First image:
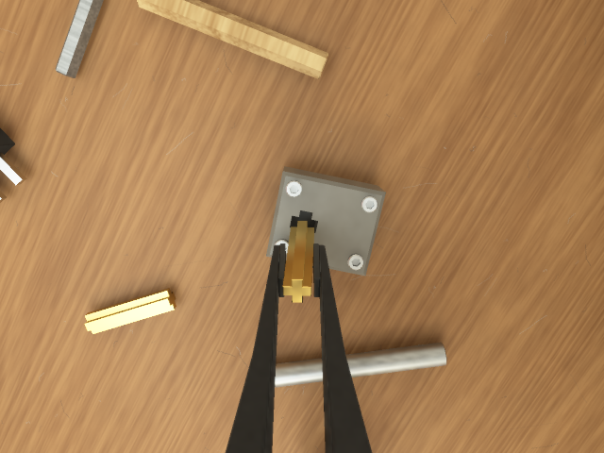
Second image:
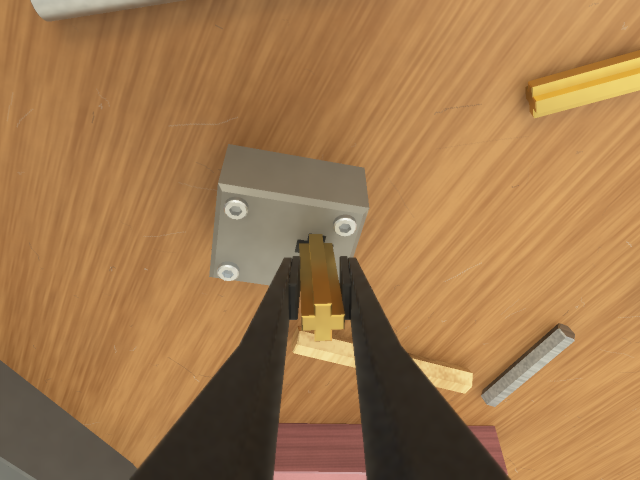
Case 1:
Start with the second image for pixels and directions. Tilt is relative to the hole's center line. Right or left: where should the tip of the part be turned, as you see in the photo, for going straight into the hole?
right

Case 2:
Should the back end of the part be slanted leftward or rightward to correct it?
It should be slanted leftward.

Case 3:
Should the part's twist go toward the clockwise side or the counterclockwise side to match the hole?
clockwise

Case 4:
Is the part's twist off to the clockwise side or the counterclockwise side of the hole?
counterclockwise

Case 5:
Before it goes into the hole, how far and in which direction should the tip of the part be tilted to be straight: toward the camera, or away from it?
17° toward the camera

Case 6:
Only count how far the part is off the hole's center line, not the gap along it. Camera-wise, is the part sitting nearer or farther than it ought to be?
nearer

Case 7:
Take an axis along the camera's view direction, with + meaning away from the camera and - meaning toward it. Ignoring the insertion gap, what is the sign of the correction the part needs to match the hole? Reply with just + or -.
+
